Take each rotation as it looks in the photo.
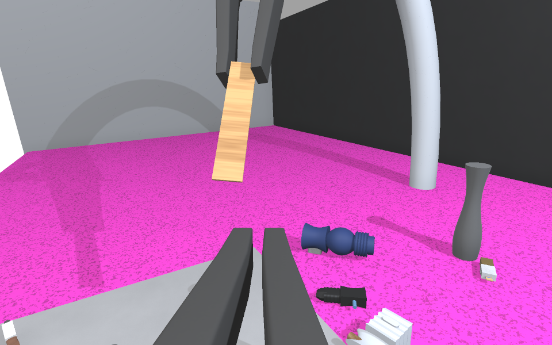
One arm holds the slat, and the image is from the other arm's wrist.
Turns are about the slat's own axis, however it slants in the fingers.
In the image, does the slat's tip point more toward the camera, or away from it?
toward
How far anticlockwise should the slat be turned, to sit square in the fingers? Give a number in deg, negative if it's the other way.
18
